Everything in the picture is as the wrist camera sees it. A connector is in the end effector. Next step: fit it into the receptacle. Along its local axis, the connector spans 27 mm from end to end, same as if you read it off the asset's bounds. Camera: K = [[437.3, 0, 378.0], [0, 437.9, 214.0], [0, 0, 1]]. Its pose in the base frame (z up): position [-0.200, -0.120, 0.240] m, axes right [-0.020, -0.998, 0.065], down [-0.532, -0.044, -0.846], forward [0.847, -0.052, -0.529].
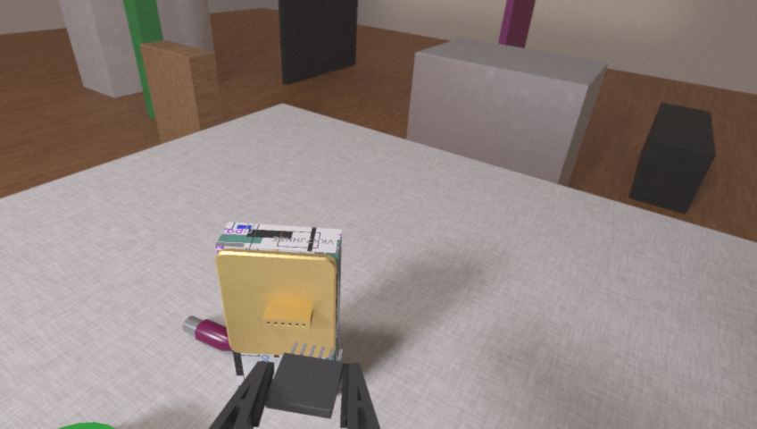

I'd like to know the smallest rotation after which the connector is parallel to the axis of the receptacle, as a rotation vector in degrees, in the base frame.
[0, -1, 7]
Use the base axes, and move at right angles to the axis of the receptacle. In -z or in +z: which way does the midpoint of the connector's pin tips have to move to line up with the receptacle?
-z
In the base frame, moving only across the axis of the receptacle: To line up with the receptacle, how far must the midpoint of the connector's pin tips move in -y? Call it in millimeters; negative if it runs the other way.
-22
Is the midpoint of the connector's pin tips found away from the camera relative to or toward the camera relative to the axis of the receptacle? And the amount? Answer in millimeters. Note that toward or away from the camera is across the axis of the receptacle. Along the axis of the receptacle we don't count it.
Toward, 37 mm
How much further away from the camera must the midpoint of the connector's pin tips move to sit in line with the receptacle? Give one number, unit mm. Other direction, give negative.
37
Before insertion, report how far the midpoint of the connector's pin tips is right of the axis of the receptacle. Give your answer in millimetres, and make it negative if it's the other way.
16
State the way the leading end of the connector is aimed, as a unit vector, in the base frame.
[0.99, -0.16, -0.02]
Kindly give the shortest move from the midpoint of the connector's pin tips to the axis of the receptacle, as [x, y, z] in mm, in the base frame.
[0.9, 22.0, -33.7]
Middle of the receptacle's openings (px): [286, 324]
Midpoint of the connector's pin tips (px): [318, 346]
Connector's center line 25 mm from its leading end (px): [299, 404]
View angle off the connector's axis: 49°
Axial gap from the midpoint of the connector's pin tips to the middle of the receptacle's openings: 42 mm
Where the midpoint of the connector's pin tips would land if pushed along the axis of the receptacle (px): [331, 274]
